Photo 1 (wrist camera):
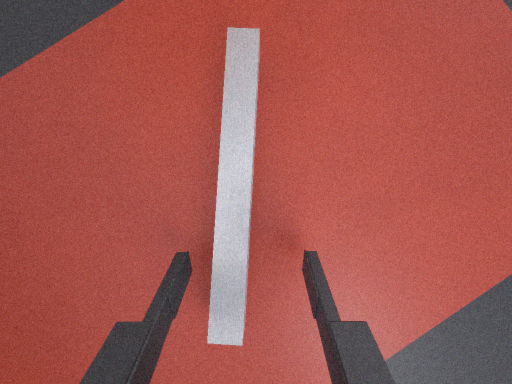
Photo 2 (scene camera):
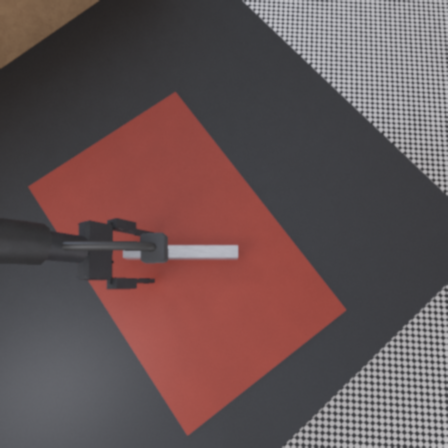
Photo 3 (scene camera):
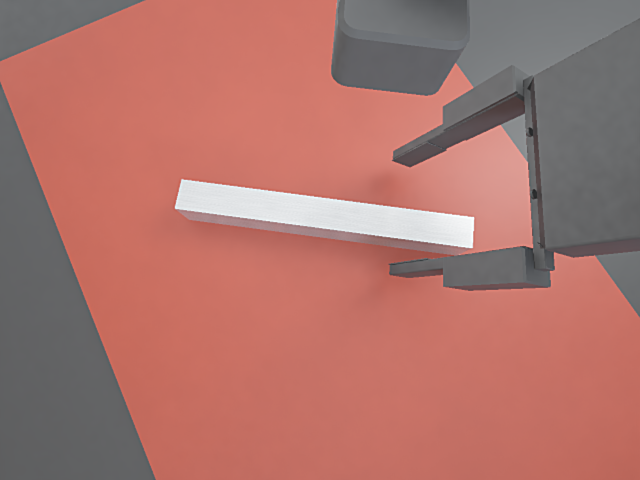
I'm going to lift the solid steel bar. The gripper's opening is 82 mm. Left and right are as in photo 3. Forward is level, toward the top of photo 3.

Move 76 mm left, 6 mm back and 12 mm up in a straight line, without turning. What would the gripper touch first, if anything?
Nothing
